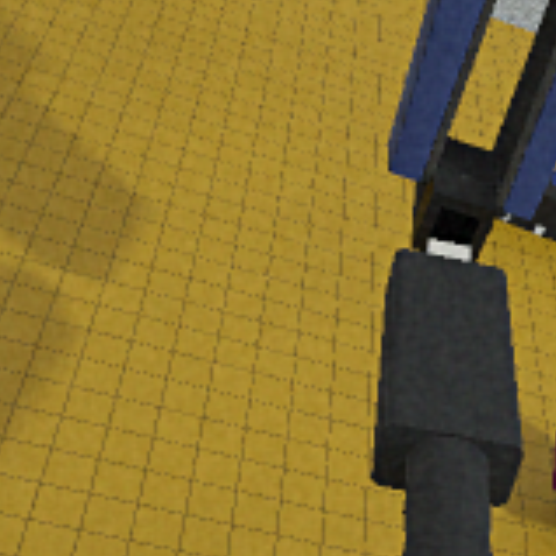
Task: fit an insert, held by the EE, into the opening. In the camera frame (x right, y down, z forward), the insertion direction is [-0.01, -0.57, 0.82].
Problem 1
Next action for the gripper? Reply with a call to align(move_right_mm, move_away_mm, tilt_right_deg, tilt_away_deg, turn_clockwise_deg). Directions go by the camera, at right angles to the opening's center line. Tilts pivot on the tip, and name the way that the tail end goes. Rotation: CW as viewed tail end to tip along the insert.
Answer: align(1.4, -1.1, -1, 2, 7)
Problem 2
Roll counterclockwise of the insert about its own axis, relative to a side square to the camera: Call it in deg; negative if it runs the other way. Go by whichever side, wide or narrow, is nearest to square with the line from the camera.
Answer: -13.5
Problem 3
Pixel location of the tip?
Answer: (445, 260)
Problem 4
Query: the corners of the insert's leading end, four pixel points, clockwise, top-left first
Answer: (429, 237), (470, 246), (460, 281), (420, 273)
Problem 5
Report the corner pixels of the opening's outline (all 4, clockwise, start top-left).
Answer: (441, 206), (481, 219), (466, 253), (427, 241)
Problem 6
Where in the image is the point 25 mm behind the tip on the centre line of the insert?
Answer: (445, 341)
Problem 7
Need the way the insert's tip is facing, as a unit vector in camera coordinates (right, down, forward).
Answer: [-0.02, -0.54, 0.84]
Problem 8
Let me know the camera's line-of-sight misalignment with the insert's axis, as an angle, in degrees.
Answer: 28.5
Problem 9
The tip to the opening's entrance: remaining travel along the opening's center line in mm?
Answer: 8 mm
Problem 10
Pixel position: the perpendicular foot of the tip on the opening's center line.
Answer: (454, 254)
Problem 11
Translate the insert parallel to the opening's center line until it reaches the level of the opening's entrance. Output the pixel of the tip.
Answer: (445, 235)
